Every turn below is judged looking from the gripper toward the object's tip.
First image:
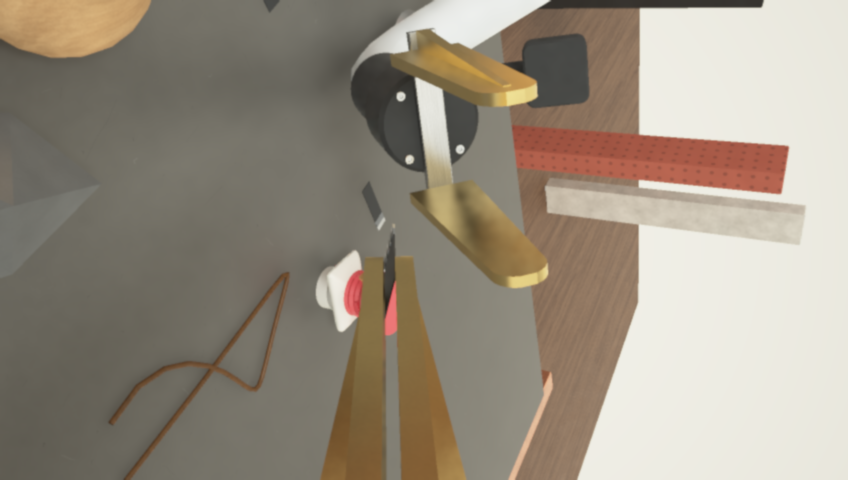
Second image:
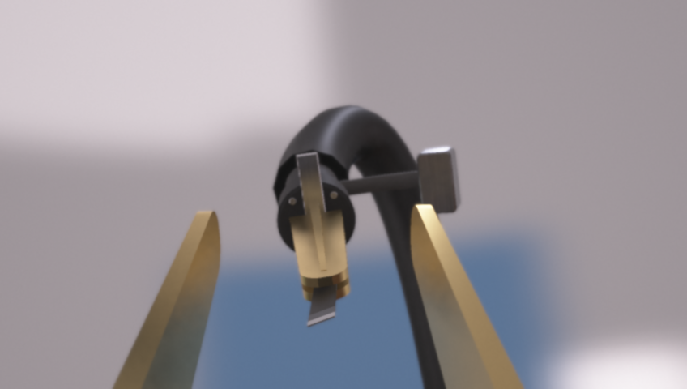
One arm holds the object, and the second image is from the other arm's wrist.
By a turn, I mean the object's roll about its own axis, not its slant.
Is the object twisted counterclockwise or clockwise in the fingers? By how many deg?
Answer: Clockwise, 14 degrees
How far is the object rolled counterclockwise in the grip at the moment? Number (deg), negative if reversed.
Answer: -14
